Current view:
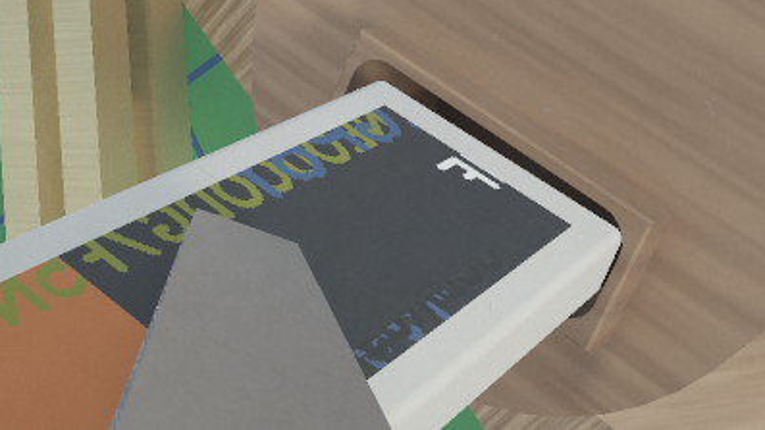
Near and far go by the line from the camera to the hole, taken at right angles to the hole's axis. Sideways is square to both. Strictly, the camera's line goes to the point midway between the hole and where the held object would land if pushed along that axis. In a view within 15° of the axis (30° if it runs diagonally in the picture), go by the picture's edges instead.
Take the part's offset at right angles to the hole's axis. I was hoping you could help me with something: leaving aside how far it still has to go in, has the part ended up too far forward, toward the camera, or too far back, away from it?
forward

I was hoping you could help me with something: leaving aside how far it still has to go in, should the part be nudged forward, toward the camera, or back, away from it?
back

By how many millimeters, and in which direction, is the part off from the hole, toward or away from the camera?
4 mm toward the camera

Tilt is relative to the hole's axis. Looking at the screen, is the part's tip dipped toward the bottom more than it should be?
No

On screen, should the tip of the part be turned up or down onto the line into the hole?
down

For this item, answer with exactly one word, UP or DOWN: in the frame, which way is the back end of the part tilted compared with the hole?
DOWN
